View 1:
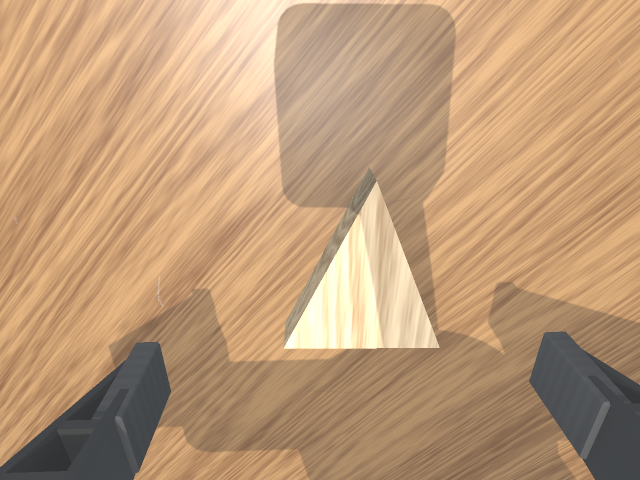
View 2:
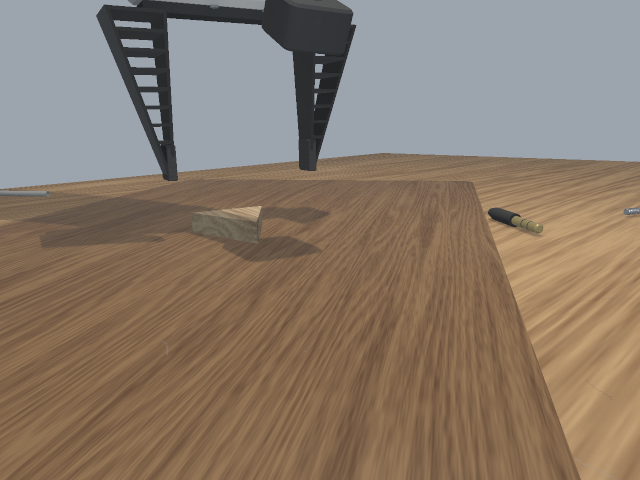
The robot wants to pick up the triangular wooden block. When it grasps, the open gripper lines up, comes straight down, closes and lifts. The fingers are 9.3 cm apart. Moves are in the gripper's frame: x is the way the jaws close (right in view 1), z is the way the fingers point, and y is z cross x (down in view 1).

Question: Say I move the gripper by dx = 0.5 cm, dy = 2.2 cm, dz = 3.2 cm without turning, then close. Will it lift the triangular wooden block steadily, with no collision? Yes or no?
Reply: Yes

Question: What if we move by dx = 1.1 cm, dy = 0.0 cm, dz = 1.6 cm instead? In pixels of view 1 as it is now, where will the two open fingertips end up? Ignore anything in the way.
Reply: [222, 325] and [542, 317]

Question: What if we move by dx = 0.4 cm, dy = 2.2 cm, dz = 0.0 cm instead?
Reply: [194, 427] and [530, 416]
